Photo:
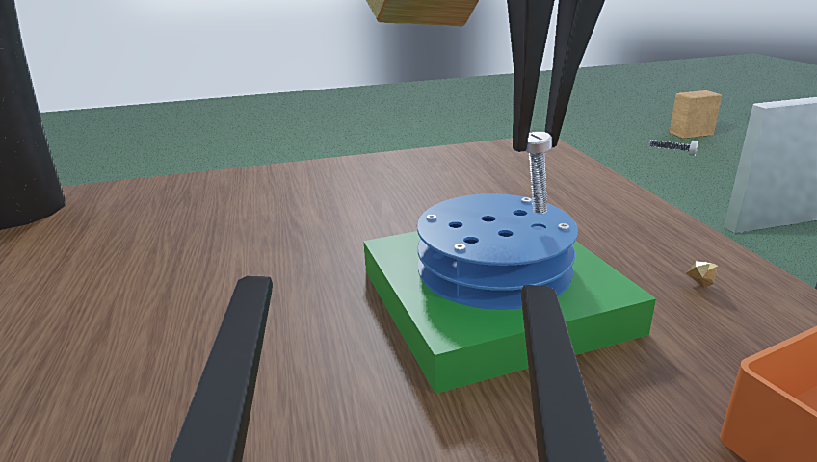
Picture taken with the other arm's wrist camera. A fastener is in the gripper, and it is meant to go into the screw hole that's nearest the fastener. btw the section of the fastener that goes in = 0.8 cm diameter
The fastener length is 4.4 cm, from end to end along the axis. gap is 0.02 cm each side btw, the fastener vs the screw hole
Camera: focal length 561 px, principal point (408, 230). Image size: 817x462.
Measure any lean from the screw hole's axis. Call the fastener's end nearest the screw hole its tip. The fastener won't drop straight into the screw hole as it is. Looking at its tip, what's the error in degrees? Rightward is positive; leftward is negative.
+6°
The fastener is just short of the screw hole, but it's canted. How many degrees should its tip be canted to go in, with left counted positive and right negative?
+6°
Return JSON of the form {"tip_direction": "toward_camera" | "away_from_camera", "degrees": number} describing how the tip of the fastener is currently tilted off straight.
{"tip_direction": "away_from_camera", "degrees": 5}
